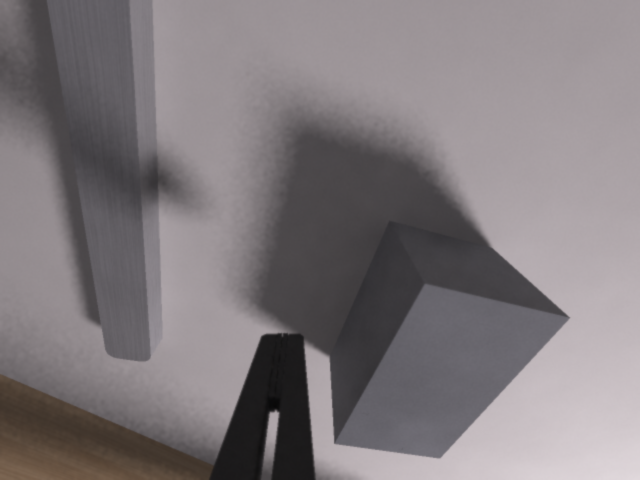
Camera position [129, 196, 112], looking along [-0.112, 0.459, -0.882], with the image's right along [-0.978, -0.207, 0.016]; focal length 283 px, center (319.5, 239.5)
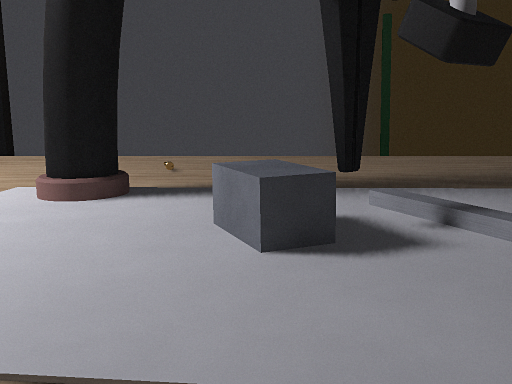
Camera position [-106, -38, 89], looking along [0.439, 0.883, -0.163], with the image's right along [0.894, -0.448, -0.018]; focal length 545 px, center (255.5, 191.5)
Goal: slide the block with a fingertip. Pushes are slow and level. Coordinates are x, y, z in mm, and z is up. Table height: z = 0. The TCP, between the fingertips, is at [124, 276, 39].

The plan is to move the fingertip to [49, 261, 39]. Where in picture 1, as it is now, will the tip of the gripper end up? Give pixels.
[494, 337]

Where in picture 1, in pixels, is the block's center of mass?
[415, 343]

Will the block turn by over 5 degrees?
Yes.
